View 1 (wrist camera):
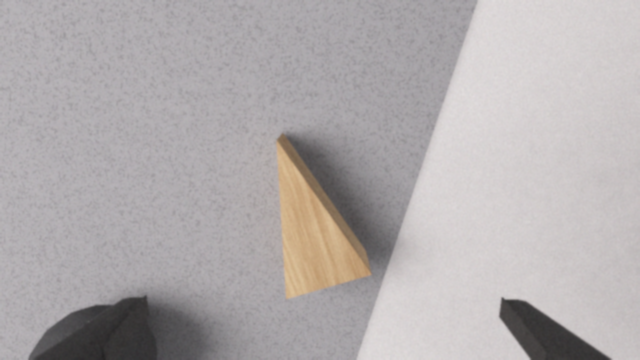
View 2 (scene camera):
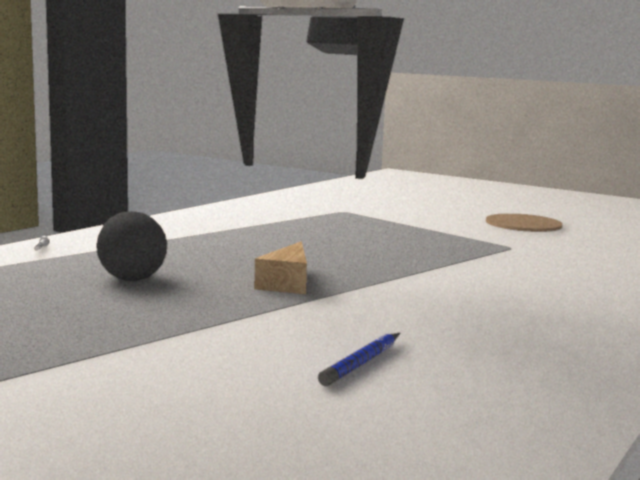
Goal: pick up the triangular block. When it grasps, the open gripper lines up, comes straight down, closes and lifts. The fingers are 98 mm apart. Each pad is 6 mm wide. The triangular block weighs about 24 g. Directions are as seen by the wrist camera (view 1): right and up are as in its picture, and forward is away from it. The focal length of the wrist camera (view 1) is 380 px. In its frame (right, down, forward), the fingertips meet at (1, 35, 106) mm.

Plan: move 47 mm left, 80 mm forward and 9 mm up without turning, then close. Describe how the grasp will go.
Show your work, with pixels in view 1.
Open fingertips: (125, 232) and (325, 233)
Their height above the table: 13 mm
Way in: a finger hits the triangular block at (326, 237).
Answer: A finger hits the triangular block on the way in.
